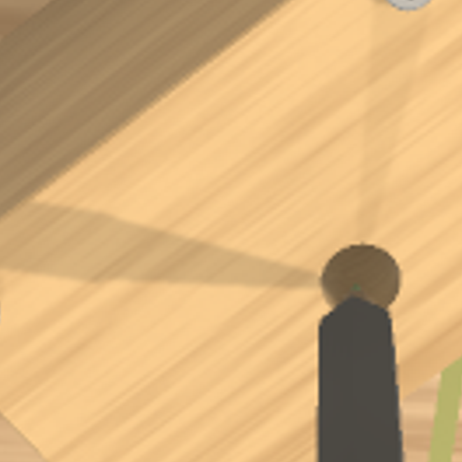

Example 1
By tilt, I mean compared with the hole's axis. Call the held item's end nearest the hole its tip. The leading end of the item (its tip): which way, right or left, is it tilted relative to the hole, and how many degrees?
Right, 4°
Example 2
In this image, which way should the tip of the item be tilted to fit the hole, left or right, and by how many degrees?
Left, 4 degrees
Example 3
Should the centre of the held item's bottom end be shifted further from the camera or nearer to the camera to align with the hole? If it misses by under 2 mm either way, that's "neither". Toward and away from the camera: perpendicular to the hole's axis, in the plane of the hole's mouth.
neither
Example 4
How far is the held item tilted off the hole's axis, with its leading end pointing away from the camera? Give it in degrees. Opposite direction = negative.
+10
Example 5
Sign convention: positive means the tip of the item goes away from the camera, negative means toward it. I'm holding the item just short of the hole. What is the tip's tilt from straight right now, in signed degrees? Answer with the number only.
10
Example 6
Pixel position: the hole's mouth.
(361, 281)
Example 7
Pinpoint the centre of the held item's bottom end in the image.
(356, 288)
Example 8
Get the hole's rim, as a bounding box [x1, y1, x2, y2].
[320, 244, 401, 318]
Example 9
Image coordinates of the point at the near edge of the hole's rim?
(350, 245)
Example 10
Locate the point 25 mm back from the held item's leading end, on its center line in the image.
(358, 360)
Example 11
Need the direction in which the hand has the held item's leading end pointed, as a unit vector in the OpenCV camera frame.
[-0.08, -0.34, 0.94]
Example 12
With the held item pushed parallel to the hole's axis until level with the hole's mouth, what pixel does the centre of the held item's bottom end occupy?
(355, 287)
